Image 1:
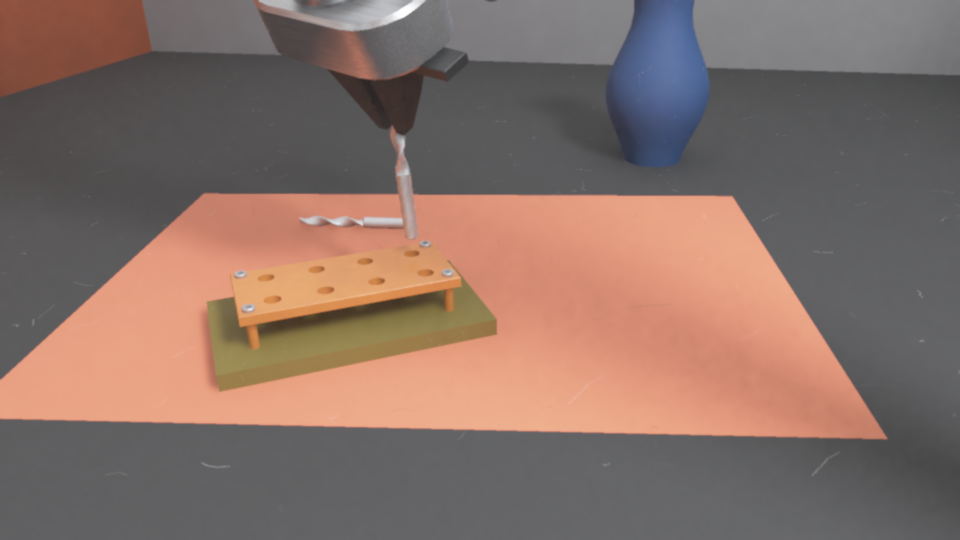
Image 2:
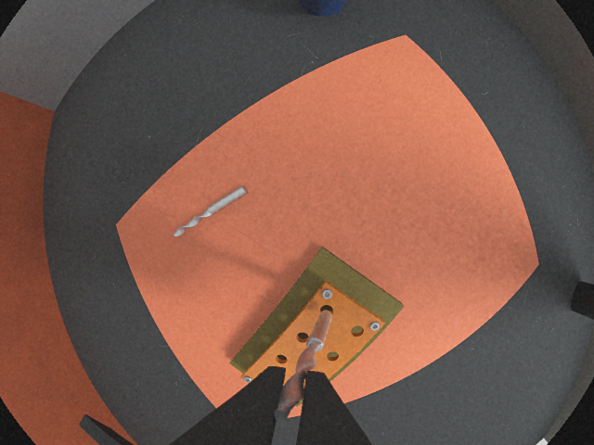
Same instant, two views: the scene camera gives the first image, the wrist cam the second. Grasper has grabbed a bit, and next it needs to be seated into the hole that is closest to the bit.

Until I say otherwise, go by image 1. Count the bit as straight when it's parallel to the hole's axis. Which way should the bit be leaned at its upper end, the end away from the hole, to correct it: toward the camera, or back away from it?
Toward the camera

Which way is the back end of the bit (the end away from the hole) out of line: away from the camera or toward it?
Away from the camera

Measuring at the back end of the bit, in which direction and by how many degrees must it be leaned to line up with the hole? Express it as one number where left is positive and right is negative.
-4°

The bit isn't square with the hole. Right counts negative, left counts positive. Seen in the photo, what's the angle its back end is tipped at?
4°
